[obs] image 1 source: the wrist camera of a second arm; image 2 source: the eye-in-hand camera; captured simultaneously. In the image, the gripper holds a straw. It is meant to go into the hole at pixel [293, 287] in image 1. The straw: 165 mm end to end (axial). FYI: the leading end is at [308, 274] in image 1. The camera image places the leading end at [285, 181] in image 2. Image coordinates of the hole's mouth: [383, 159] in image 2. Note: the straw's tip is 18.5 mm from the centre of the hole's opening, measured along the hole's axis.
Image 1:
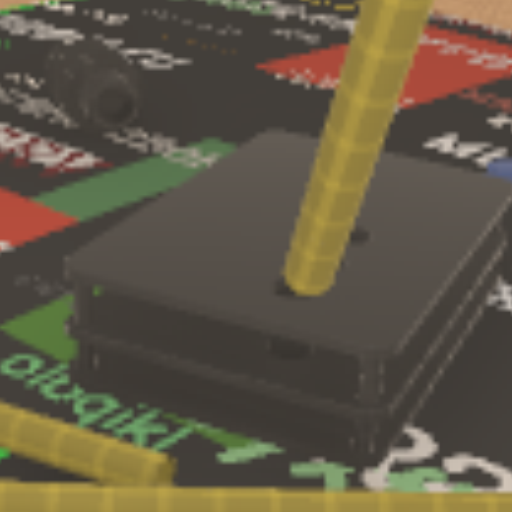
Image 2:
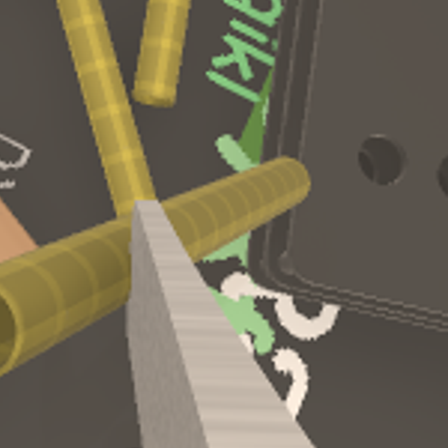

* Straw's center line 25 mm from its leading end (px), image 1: [330, 204]
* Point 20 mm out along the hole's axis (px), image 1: [299, 210]
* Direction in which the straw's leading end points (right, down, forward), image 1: [-0.18, 0.44, 0.88]
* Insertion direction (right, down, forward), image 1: [-0.08, 0.85, 0.52]
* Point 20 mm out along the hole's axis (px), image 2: [420, 146]
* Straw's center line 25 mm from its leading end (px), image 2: [261, 193]
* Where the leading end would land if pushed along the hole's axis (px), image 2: [257, 191]
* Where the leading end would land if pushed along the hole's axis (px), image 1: [301, 351]
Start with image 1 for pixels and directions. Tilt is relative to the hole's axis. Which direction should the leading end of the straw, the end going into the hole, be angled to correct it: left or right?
right
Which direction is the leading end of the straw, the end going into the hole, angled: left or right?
left
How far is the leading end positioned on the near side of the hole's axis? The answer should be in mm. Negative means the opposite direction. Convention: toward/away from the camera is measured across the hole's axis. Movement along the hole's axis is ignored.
31.1
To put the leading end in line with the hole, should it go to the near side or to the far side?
Far side
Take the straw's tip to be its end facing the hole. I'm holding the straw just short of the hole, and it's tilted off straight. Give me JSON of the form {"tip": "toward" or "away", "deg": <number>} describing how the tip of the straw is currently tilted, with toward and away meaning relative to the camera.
{"tip": "away", "deg": 32.0}
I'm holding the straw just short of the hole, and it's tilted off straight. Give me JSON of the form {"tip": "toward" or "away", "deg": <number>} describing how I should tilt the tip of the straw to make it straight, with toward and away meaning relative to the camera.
{"tip": "toward", "deg": 32.0}
